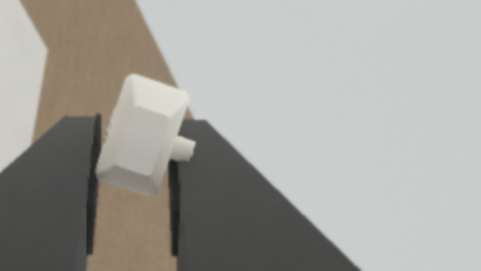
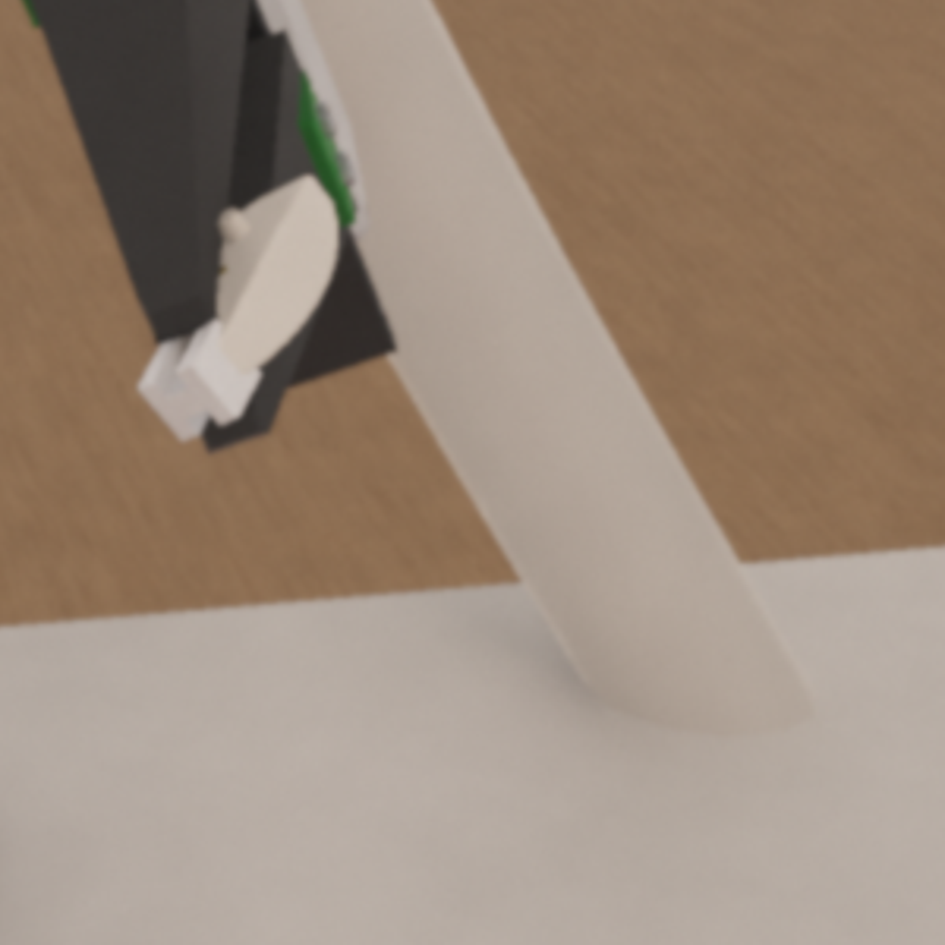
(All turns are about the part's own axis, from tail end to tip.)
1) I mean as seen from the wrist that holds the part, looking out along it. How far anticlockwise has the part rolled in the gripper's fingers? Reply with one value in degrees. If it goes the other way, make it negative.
-17

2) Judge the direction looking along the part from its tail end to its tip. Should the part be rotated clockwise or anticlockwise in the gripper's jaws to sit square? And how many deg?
17° anticlockwise
